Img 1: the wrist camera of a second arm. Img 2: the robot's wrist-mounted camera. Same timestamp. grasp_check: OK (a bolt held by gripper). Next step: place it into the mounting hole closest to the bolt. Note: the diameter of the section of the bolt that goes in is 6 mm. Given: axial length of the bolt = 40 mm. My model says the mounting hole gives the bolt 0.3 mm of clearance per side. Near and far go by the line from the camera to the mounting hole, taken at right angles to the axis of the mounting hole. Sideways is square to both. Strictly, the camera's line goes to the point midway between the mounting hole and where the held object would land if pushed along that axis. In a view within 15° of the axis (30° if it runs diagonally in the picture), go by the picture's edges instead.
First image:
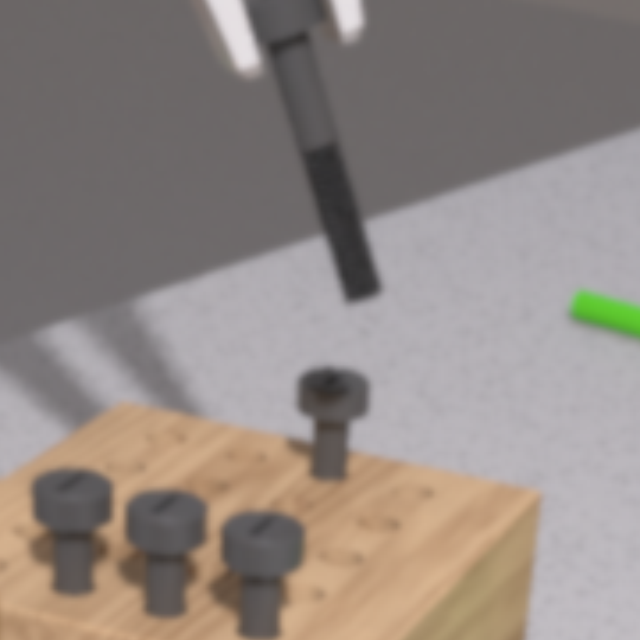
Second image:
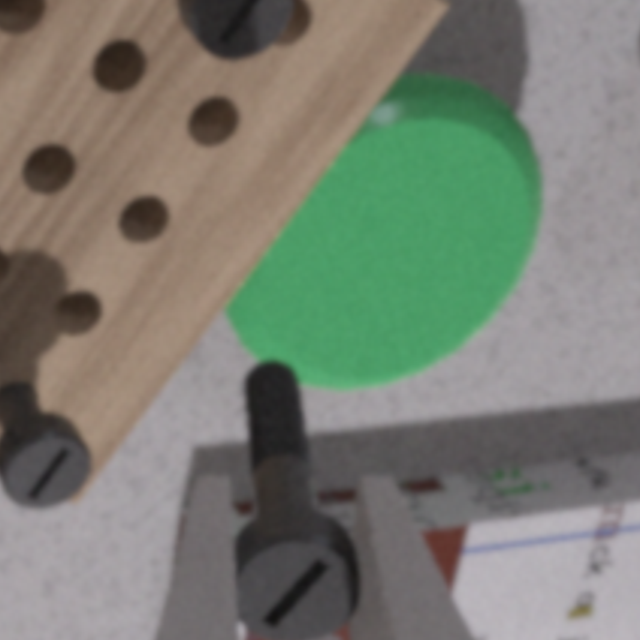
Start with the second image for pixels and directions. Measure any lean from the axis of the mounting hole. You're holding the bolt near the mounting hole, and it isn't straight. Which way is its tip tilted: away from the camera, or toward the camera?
away
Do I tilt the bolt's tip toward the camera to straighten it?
Yes.
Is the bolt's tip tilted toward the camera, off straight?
No.
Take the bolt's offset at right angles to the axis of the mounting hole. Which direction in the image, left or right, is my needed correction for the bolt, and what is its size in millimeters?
Left, 1 mm
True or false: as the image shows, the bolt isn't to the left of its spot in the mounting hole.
True
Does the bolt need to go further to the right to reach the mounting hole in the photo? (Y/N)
N
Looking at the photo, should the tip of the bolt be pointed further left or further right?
It should be pointed further left.
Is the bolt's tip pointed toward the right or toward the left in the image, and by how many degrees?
Toward the right, 12°
